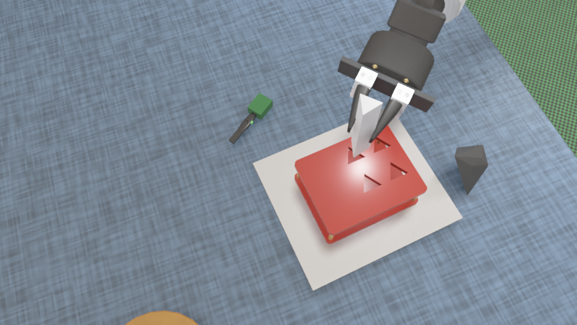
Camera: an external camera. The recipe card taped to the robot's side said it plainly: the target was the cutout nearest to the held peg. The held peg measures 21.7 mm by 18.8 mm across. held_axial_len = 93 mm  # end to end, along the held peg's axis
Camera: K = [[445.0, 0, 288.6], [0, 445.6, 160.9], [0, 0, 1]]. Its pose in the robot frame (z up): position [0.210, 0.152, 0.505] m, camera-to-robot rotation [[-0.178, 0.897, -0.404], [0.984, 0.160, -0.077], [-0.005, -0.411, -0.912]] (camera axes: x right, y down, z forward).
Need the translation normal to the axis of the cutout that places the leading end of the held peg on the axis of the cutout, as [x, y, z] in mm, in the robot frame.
[-1.4, -1.8, 0.0]
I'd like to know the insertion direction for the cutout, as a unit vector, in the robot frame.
[0.00, 0.00, -1.00]
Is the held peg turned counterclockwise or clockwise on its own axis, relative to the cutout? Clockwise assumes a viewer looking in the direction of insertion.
counterclockwise
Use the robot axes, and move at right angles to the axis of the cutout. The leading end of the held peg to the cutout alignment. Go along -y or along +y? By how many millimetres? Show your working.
Move right ≈ -2.0 mm, along [0.15, 0.99, 0.00]
Move farther from the camera ≈ 1.1 mm, along [-0.99, 0.15, 0.00]
y: -2.0 × 0.99 + 1.1 × 0.15 = -1.8 mm
=> -y, 1.8 mm
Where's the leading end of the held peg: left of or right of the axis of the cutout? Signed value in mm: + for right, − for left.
+2.0
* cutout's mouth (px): (353, 155)
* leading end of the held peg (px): (358, 148)
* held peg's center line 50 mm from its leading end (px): (363, 126)
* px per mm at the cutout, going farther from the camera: 0.8
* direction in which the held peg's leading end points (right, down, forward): [0.04, 0.39, 0.92]
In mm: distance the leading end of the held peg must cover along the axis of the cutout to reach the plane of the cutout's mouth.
Unclear from this far: probably 0 to 41 mm. A closer look would help.
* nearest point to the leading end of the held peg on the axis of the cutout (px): (356, 146)
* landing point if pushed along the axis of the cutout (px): (355, 157)
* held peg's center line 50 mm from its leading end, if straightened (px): (365, 125)
